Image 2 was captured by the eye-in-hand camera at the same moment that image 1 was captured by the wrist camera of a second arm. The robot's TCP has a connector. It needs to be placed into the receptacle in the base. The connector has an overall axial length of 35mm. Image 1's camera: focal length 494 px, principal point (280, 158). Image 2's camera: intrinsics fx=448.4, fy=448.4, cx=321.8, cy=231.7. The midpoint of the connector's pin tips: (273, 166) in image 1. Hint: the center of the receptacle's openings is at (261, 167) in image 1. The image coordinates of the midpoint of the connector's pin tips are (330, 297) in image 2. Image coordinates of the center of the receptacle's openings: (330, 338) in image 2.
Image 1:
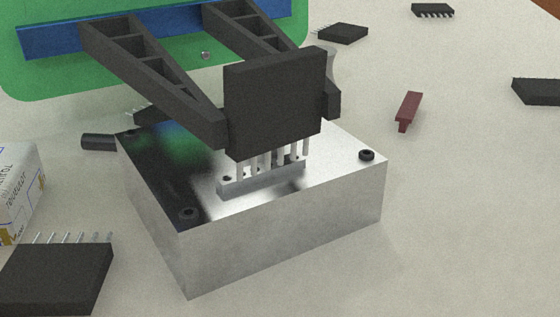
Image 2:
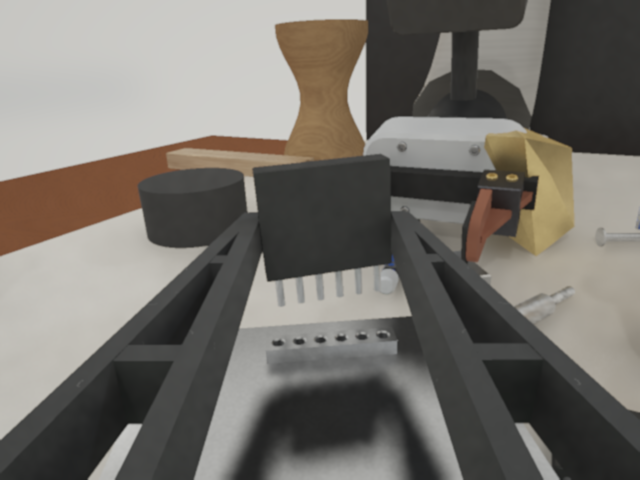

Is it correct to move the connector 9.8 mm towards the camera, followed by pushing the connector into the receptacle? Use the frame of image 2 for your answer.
No. Twist the connector 7° clockwise, as seen from its tail end. Then make that move, and slide it straight in.
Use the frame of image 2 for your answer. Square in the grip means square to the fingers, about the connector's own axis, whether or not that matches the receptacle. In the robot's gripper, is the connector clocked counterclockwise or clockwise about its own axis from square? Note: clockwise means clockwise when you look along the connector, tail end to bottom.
Counterclockwise
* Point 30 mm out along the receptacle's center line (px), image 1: (259, 82)
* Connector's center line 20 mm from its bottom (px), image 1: (276, 108)
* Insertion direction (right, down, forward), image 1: [0.00, 0.85, 0.52]
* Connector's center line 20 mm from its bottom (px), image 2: (325, 224)
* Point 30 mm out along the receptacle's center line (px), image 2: (326, 222)
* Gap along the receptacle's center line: 5.9 mm
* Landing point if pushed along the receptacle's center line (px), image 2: (331, 316)
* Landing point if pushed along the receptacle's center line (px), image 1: (274, 182)
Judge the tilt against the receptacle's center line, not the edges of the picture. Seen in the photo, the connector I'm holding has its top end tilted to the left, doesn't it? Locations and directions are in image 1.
No
